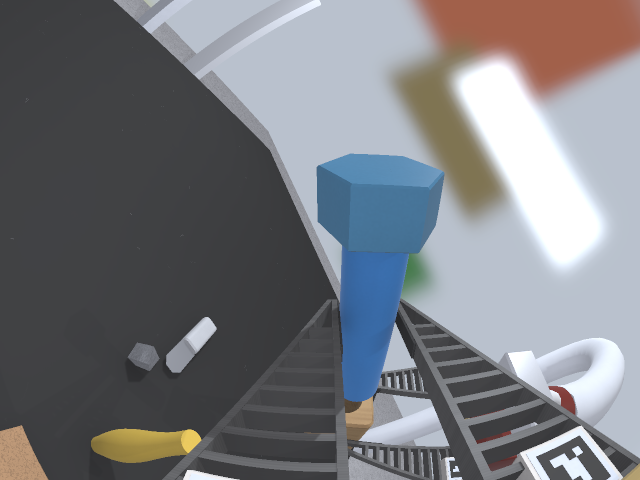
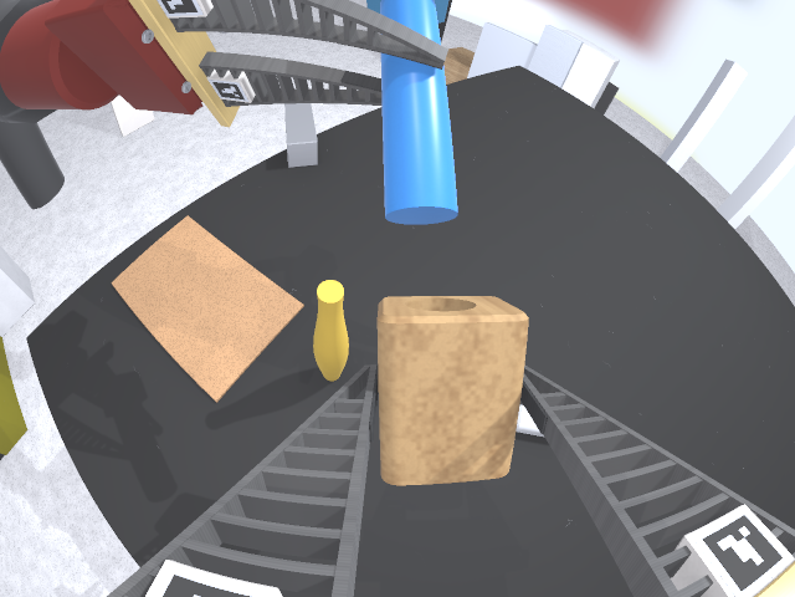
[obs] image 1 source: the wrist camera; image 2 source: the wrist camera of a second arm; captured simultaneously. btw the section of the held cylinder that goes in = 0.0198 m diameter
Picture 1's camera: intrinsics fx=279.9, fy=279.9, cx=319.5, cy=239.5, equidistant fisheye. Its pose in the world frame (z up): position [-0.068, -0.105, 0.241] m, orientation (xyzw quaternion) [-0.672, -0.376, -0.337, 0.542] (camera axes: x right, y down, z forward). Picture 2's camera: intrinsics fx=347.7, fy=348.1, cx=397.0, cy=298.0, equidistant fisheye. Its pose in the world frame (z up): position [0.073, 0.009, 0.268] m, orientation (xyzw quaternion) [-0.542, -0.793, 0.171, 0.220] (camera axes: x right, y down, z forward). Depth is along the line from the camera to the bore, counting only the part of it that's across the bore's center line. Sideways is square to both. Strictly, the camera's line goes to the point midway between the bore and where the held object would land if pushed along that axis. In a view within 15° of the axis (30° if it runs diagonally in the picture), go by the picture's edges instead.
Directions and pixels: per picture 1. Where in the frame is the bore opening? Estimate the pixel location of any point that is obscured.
(344, 397)
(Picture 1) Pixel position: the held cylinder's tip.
(356, 383)
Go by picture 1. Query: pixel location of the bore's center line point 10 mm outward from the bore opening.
(349, 388)
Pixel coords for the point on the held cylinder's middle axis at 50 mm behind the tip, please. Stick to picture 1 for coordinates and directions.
(368, 309)
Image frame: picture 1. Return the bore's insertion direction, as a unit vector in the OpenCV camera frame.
[-0.17, 0.86, 0.49]
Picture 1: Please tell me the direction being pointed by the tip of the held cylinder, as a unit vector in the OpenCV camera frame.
[0.01, 0.86, 0.51]
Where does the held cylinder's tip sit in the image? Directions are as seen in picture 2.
(421, 216)
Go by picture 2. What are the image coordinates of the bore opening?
(440, 304)
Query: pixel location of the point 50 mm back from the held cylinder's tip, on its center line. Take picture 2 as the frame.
(412, 69)
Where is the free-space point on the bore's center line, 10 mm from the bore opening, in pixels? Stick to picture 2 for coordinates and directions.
(441, 268)
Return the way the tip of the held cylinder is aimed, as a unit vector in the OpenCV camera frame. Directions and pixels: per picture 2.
[0.04, 1.00, -0.02]
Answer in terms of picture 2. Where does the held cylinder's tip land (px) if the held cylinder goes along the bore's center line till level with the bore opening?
(421, 304)
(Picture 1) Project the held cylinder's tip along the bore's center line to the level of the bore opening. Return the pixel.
(344, 405)
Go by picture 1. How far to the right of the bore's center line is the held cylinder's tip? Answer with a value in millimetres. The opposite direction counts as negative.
2
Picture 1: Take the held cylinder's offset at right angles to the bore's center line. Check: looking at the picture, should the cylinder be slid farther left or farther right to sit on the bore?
Farther left
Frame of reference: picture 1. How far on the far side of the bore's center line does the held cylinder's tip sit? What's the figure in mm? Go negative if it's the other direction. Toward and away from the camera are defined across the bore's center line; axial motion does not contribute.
-5
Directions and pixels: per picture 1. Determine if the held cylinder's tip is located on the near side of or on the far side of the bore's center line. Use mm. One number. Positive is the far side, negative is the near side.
-5
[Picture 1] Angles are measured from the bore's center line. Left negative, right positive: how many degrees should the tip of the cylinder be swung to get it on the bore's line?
-9°
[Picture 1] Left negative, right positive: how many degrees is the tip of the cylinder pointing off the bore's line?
9°
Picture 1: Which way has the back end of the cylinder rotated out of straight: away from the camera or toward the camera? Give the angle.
Toward the camera, 5°
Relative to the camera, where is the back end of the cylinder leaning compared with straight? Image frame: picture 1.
Toward the camera
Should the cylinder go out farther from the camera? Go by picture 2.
Yes
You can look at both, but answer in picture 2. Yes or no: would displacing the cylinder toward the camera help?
No
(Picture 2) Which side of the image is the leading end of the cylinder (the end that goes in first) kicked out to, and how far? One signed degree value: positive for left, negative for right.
-3°
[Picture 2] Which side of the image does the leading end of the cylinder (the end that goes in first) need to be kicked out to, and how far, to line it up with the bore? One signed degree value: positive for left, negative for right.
3°
